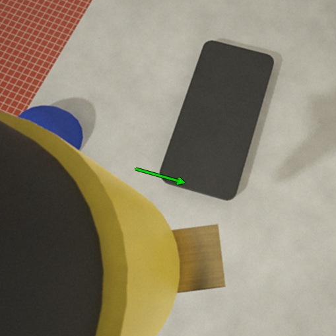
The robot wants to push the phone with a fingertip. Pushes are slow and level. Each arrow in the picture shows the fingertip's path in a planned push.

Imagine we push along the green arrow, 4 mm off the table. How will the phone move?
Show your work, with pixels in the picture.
The push goes from (136, 169) to (183, 182).
In the picture, it goes mostly right.
The center of mass is at (219, 117).
The push's line passes below the center of mass.
Pushing right, below the center of mass, turns it counterclockwise.
Answer: It slides, and turns counterclockwise by about 15° (seen from above).
